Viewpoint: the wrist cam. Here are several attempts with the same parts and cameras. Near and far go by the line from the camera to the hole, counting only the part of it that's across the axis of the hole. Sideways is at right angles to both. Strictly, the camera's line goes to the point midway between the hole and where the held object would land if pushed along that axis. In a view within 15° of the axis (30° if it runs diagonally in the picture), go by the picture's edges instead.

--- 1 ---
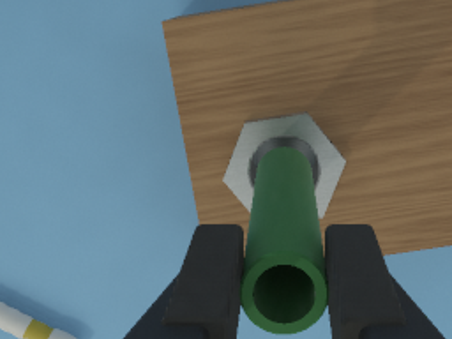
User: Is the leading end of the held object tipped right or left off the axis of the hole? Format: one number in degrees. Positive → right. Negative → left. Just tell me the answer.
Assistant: 0
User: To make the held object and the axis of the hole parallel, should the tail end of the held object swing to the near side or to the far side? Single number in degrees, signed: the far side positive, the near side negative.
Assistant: 0
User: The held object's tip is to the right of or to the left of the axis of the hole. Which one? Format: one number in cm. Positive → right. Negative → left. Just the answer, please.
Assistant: 0.00
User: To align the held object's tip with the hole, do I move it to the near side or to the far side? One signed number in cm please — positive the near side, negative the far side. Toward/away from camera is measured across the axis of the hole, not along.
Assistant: 0.00
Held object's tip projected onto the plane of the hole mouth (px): [284, 171]

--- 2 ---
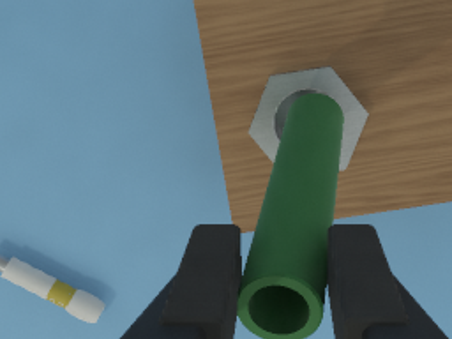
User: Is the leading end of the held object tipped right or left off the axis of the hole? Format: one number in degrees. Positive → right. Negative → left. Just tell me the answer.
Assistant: +7
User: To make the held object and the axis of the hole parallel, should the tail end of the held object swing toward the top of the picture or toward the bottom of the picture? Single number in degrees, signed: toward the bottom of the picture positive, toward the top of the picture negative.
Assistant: -15
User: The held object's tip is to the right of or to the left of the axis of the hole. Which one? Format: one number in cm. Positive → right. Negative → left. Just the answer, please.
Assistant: +0.16
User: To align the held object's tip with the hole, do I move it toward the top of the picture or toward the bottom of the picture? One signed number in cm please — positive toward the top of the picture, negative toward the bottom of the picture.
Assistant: -0.35
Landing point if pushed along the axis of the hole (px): [313, 111]

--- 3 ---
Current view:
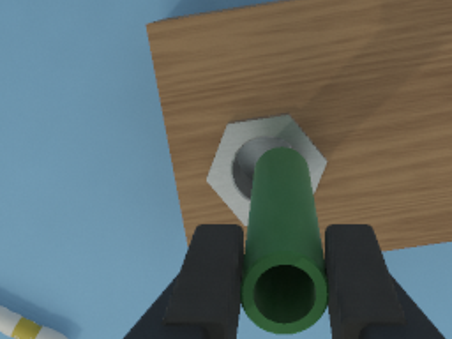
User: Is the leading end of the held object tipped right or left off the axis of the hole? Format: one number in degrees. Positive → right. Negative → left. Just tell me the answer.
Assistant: -1
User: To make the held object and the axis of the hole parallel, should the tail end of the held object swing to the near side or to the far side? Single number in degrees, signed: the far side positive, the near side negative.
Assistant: 0
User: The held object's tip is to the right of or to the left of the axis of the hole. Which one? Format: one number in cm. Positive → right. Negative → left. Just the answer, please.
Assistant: +0.44
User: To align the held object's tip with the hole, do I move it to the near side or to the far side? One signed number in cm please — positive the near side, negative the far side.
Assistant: -0.12
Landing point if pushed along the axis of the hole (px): [281, 167]

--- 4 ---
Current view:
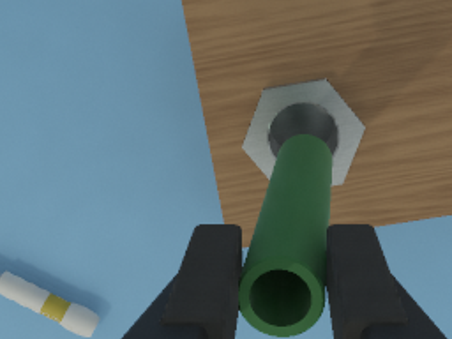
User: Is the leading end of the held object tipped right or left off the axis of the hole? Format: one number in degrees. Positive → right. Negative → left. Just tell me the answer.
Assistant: +5
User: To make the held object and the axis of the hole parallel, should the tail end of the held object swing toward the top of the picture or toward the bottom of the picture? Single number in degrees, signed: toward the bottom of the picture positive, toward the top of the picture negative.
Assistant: -3
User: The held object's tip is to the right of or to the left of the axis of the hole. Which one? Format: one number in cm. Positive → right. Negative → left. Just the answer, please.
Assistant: +0.03
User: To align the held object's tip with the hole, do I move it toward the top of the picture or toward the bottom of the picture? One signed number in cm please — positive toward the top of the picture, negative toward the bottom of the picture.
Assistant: +0.57
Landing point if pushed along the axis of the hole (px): [304, 157]

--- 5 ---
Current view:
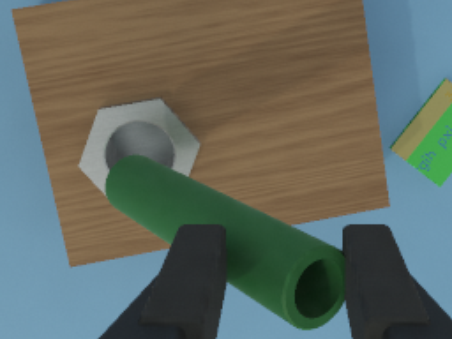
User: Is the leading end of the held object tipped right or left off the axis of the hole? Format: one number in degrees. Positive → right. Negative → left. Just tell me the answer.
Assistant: -28
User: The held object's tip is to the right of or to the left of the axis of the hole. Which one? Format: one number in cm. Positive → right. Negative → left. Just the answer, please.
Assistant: +0.08
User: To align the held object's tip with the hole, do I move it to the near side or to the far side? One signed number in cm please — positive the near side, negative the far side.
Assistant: +0.24
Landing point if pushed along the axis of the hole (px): [140, 163]

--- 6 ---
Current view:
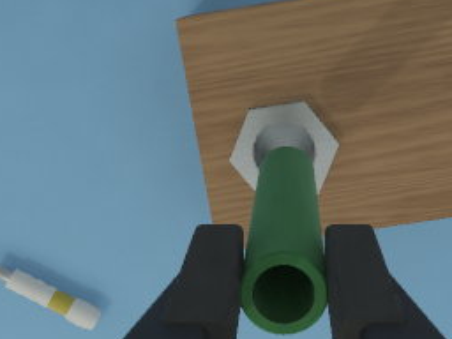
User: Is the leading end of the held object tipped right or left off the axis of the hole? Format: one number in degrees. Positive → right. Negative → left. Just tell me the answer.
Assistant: 0
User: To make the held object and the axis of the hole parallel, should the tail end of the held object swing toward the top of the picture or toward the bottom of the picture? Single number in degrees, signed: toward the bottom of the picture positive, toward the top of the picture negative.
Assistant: 0
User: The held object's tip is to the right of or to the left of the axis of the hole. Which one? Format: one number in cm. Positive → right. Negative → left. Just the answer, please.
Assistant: +0.09
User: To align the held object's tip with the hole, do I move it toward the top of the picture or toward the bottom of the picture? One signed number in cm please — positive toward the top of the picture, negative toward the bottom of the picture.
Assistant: -0.10
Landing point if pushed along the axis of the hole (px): [286, 149]

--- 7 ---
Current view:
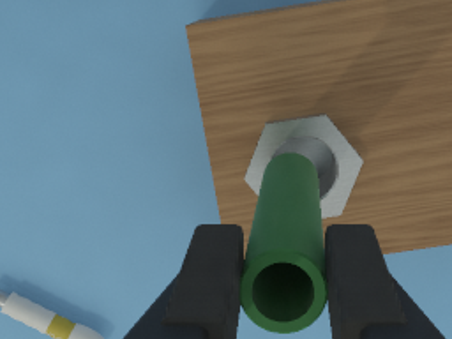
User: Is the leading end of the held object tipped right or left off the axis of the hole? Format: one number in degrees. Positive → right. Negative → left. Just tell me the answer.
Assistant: +1
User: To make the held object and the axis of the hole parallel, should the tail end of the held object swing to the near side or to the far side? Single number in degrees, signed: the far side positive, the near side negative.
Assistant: +2
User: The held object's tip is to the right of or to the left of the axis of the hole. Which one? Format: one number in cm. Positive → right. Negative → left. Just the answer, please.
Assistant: -0.39
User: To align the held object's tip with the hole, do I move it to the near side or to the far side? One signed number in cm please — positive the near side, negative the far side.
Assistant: -0.03
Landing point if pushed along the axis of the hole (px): [290, 170]
